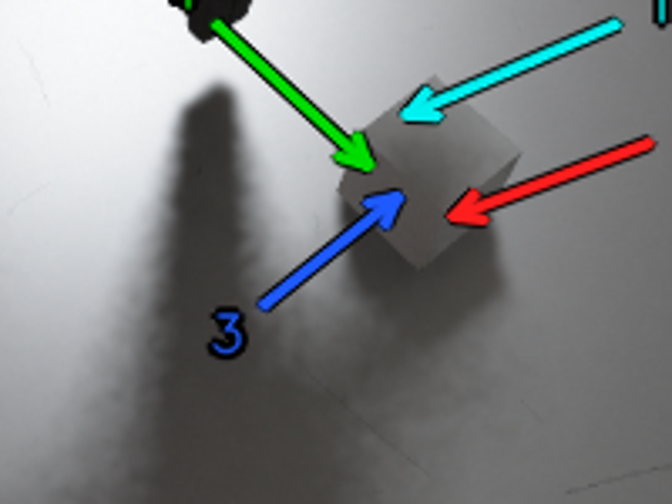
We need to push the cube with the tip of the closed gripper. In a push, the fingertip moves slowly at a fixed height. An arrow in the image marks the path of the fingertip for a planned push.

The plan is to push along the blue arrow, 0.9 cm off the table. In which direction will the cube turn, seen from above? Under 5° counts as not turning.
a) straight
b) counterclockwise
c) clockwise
a
